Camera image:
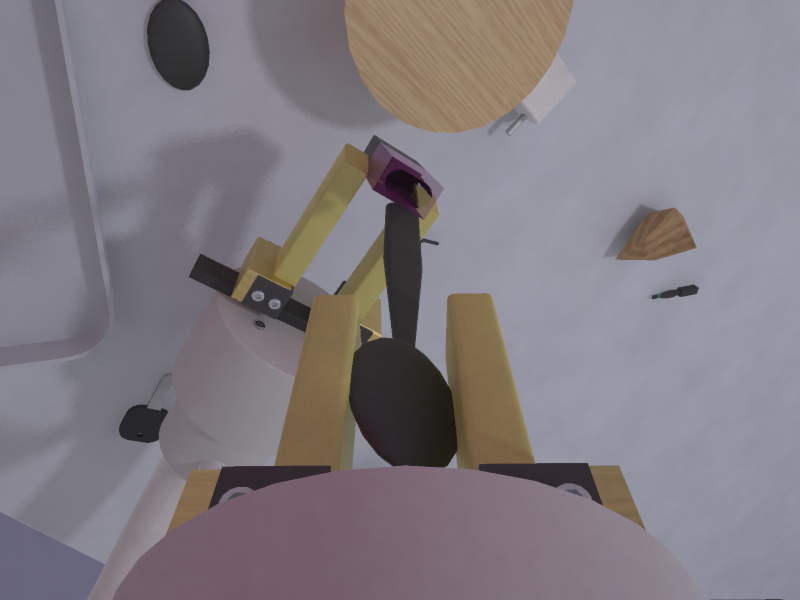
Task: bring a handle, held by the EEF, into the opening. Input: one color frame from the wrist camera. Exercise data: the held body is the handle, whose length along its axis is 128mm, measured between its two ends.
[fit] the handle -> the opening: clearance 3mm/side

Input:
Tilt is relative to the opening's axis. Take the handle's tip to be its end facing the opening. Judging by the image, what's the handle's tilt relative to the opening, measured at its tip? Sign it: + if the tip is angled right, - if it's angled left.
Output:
9°

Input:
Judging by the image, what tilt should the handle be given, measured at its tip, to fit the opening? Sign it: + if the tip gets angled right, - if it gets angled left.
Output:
-9°

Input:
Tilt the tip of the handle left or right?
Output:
Left

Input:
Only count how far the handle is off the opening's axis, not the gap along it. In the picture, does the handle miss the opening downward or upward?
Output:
It misses downward in the picture.

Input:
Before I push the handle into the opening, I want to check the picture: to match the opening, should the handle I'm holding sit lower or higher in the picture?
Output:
higher

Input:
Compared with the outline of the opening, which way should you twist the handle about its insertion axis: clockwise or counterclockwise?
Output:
Twist it clockwise.

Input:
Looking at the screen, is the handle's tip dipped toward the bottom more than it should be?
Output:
No

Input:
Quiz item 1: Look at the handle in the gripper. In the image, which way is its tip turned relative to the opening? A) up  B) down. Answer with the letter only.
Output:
A

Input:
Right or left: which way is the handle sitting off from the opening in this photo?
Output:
left

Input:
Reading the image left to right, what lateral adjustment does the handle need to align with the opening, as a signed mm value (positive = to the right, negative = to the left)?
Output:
+3.3 mm

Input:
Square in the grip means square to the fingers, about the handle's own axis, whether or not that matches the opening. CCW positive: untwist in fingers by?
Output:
+29°

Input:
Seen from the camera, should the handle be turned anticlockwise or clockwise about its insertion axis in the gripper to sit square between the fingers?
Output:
Anticlockwise

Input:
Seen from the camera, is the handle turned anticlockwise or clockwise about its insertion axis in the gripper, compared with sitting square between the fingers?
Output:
Clockwise
